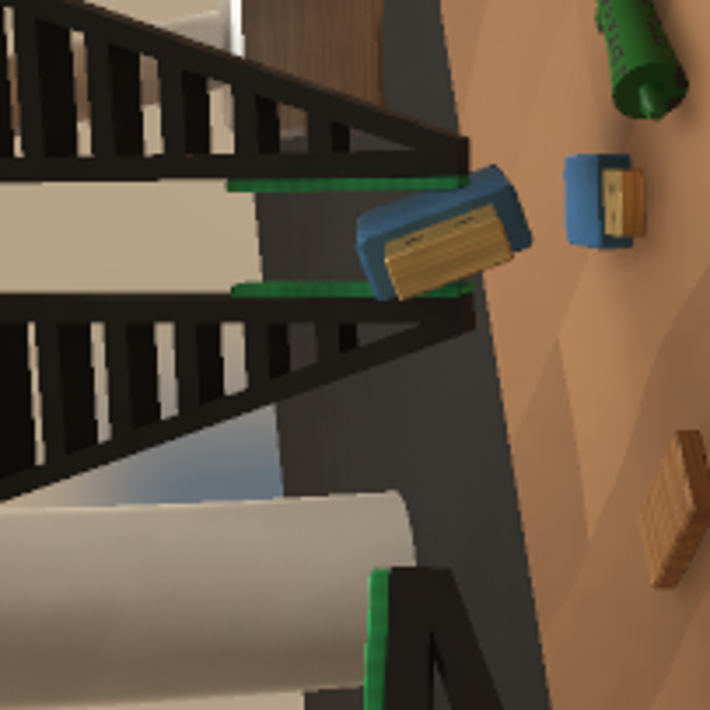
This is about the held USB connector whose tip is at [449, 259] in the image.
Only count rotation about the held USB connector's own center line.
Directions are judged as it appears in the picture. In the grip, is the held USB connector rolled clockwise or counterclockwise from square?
counterclockwise
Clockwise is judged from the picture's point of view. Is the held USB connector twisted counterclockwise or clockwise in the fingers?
counterclockwise
